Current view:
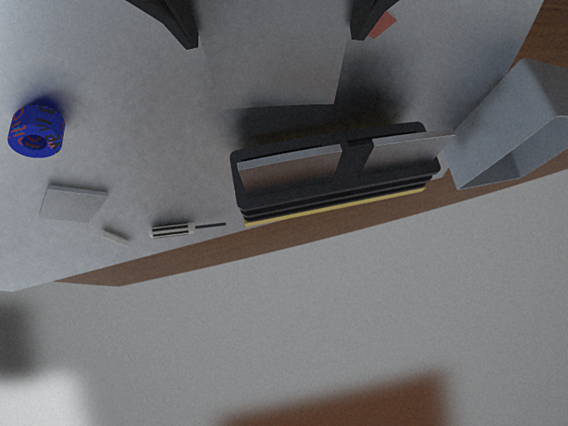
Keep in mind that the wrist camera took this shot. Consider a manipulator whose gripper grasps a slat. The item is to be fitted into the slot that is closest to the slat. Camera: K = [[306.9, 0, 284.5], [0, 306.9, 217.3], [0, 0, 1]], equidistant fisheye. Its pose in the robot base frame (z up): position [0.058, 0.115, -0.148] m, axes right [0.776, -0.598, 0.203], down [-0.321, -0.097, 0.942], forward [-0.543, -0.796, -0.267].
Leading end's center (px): (277,102)
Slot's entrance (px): (282,154)
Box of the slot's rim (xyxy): [241, 144, 323, 165]
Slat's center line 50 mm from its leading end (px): (274,38)
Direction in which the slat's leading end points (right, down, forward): [0.01, 0.27, 0.96]
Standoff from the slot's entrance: 70.1 mm
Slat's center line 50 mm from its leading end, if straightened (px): (274,38)
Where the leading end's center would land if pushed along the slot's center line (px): (280,156)

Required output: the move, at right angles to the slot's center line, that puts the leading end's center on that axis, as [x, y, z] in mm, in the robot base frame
[1.4, -1.0, -1.2]

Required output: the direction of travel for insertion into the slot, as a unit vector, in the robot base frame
[-0.60, -0.80, 0.00]

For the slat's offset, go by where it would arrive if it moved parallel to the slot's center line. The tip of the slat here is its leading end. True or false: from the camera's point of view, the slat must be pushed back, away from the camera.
True

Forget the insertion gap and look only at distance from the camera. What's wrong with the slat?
Too close to the camera.

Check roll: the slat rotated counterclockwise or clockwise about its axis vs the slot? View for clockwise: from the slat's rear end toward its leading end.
Clockwise

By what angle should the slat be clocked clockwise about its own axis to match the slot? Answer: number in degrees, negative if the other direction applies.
-9
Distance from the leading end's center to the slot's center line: 2.1 mm
